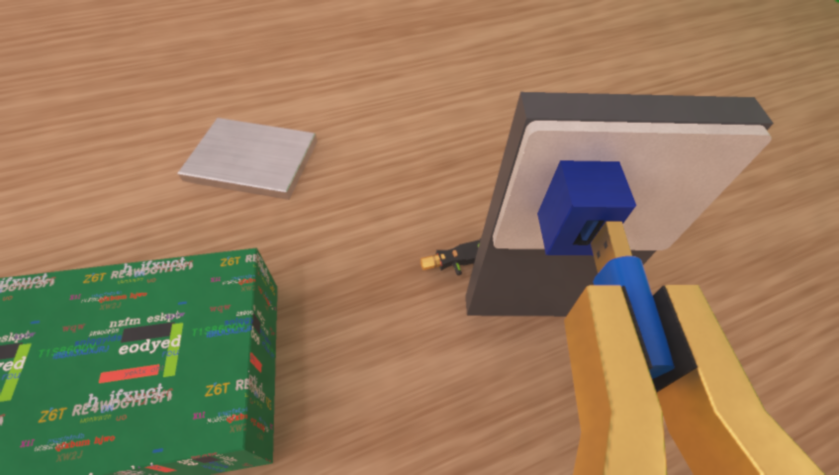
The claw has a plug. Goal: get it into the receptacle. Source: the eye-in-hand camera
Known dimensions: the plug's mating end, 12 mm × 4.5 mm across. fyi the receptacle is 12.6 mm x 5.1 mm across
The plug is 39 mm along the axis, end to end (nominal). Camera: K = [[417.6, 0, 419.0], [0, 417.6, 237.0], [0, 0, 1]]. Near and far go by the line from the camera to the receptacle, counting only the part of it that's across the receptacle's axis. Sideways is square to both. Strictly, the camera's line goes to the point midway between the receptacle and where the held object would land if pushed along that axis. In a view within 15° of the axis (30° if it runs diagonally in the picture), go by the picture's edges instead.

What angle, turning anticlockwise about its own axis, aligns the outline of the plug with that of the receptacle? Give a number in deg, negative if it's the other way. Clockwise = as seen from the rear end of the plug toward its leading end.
-2

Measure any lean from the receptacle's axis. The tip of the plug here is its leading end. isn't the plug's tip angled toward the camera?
yes

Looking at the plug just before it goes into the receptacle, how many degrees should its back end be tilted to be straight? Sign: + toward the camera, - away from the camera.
+3°

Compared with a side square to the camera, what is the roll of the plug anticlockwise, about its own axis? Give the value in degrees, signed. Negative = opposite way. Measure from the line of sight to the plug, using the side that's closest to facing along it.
-28

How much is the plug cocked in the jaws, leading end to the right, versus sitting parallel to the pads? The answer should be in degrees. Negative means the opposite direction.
0

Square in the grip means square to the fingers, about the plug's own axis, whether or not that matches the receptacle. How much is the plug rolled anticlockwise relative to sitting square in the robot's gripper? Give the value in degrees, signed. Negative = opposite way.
0

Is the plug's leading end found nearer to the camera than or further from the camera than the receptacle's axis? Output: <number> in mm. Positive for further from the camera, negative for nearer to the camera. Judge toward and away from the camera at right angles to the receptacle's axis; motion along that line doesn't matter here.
-0.6

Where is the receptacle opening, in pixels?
x=587, y=233

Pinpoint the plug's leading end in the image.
x=605, y=232

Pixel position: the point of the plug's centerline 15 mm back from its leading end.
x=618, y=280

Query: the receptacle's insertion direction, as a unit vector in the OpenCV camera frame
[-0.01, -0.82, 0.57]

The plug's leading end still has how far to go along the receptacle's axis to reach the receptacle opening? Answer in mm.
1.7 mm

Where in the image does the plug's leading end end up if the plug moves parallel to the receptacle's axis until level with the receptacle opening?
x=603, y=227
